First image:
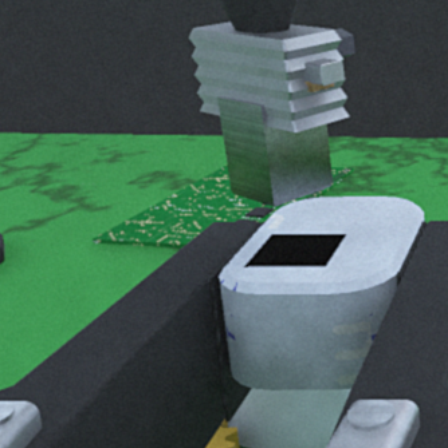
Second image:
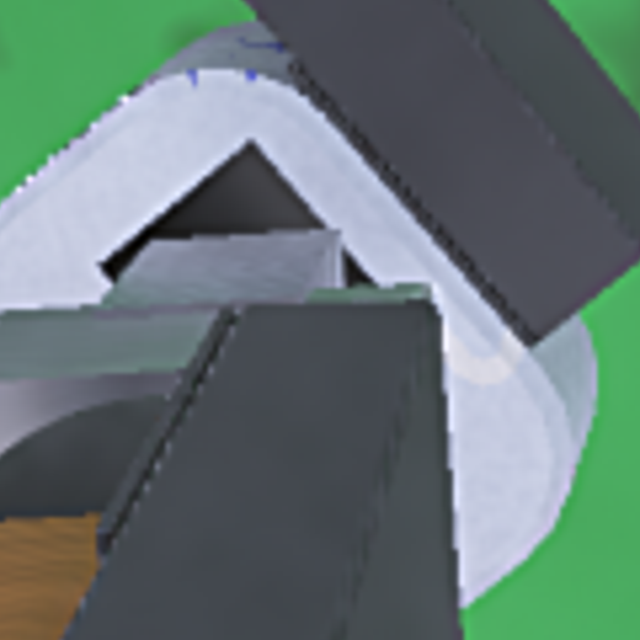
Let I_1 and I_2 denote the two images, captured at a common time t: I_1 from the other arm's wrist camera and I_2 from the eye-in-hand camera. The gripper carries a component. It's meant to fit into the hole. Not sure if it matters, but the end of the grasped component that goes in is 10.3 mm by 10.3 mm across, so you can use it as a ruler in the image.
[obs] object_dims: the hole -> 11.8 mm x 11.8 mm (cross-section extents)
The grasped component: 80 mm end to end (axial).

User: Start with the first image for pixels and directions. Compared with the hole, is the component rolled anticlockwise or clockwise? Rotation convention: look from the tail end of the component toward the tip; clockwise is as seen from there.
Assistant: Clockwise
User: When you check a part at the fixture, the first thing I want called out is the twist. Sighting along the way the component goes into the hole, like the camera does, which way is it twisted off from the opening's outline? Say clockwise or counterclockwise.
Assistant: clockwise
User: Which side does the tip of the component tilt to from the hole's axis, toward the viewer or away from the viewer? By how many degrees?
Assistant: Toward, 0.5°
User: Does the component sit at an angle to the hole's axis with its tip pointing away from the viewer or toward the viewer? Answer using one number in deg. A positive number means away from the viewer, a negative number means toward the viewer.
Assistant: -0.5
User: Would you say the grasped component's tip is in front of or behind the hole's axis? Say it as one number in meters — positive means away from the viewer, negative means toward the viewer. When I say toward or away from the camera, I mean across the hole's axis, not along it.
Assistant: 0.0023
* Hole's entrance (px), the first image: (297, 249)
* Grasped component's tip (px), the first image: (283, 190)
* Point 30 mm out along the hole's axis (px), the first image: (278, 52)
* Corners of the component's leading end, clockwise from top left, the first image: (234, 194), (290, 175), (331, 186), (275, 206)
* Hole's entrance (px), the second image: (240, 279)
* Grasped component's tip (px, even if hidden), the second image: (255, 325)
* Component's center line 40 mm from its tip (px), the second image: (92, 568)
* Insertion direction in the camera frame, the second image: [0.01, -0.12, 0.99]
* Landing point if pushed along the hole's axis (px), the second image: (286, 282)
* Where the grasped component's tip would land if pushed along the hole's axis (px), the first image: (288, 244)
